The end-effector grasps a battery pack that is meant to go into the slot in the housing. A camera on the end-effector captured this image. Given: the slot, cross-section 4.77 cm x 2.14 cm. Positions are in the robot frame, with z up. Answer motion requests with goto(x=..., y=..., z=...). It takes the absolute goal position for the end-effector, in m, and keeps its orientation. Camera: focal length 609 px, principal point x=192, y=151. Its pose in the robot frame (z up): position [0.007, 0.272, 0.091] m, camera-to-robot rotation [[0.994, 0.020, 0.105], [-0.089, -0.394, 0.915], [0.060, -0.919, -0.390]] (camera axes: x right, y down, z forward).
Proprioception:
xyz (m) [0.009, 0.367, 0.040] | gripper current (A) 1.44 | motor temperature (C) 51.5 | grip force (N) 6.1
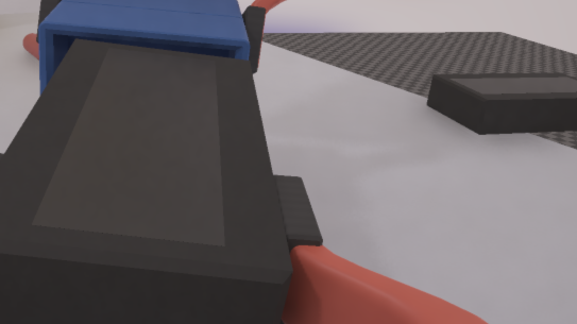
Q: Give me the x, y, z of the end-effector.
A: [0.009, 0.367, 0.040]
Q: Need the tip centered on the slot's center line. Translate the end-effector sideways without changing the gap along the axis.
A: goto(x=0.004, y=0.368, z=0.038)
